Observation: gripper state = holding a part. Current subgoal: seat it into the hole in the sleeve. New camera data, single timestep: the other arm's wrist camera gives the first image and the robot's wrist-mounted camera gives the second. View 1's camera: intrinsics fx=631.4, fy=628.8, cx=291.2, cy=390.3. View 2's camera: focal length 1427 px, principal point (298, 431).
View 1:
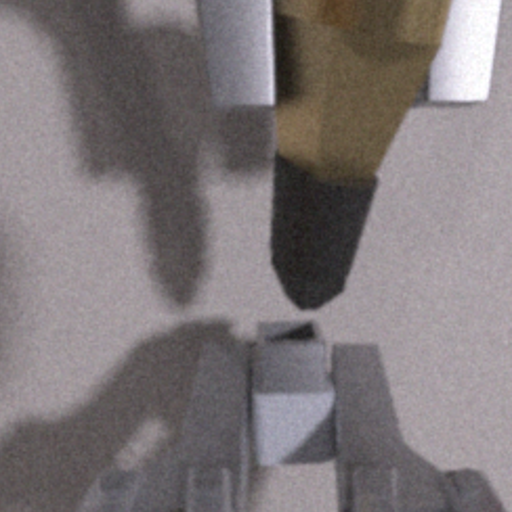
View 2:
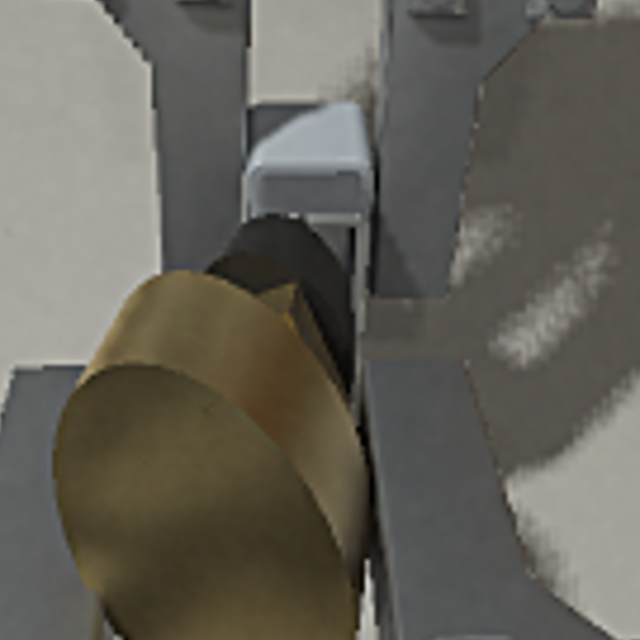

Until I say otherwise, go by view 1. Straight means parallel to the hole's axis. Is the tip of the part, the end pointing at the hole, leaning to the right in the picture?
No

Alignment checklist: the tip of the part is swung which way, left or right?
left

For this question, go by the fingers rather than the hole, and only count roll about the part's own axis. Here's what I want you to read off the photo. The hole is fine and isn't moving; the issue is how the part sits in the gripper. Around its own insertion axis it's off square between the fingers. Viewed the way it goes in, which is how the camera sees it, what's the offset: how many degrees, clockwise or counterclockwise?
23 degrees counterclockwise

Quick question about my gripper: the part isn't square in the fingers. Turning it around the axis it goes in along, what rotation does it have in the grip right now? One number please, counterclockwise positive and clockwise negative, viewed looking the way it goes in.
23°

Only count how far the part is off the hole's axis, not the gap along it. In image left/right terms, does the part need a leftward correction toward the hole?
Yes

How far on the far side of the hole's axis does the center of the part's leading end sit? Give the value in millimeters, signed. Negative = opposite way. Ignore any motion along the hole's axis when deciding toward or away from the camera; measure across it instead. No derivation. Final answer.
-7.3

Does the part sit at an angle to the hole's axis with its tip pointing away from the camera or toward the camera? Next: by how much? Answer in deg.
14 degrees away

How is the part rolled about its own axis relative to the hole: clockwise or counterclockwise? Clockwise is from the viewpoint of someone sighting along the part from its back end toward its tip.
counterclockwise

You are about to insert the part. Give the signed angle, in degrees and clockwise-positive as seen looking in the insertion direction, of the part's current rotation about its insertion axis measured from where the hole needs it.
-24°
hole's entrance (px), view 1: (289, 330)
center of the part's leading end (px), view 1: (301, 302)
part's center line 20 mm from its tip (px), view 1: (320, 193)
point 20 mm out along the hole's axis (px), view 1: (286, 226)
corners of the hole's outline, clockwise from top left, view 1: (264, 322), (311, 321), (318, 339), (265, 341)
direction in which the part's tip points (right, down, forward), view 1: [-0.15, 0.82, 0.55]
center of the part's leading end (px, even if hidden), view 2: (300, 264)
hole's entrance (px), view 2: (313, 280)
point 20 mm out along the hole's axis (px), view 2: (323, 388)
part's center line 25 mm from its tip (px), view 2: (271, 356)
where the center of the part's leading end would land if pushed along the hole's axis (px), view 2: (297, 229)
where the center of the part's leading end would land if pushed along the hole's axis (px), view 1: (302, 340)

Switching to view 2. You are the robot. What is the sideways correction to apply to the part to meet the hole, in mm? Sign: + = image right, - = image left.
+1.4 mm

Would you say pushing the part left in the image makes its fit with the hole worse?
Yes

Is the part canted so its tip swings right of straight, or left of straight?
Right

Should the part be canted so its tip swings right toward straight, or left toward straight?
Left
